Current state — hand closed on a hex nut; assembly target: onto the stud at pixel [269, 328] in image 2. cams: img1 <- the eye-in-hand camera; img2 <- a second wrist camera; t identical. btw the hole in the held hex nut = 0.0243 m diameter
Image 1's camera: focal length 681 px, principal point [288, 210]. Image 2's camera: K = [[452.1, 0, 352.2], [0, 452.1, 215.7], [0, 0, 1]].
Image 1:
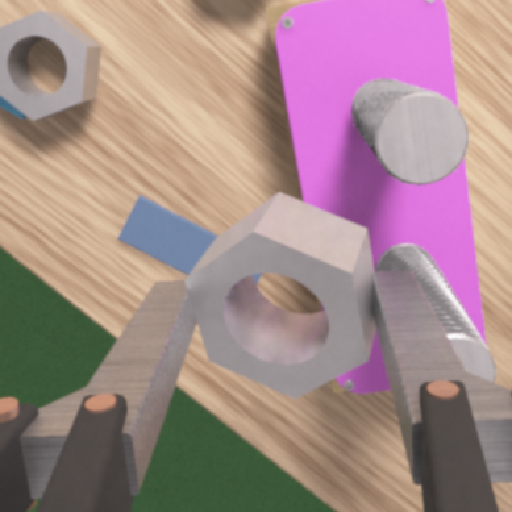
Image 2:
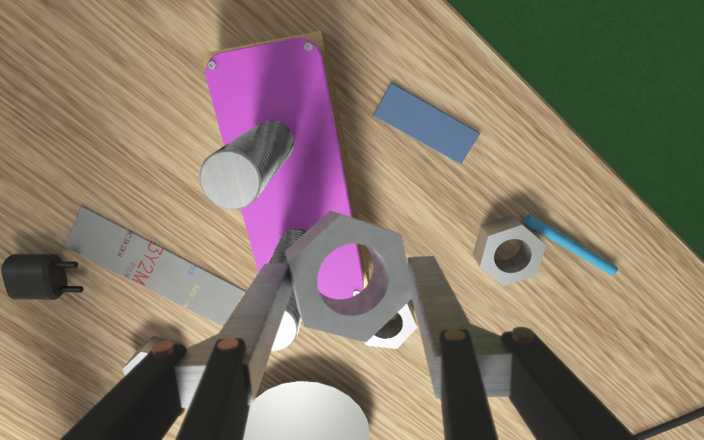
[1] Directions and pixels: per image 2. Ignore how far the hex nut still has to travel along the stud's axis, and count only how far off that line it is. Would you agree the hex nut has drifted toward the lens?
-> Yes
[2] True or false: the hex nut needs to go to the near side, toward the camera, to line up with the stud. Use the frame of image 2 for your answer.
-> False
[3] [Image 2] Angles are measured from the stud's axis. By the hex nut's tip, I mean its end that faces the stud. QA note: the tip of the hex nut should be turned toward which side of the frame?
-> Right
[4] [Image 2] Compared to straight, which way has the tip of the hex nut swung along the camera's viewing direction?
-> Away from the camera
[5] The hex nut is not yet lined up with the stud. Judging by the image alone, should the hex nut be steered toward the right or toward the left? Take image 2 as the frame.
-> Toward the left
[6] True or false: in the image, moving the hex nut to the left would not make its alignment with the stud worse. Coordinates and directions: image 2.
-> True
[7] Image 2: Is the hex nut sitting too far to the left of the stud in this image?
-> No
